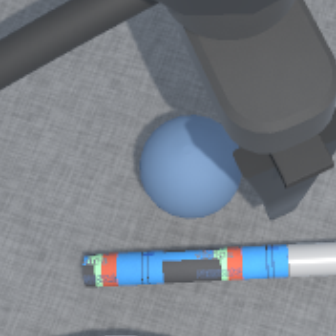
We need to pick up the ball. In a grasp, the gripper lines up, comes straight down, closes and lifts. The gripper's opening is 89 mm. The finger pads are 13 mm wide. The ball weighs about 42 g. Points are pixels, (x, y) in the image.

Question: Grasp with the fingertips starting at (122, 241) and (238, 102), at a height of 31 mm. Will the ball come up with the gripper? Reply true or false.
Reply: true
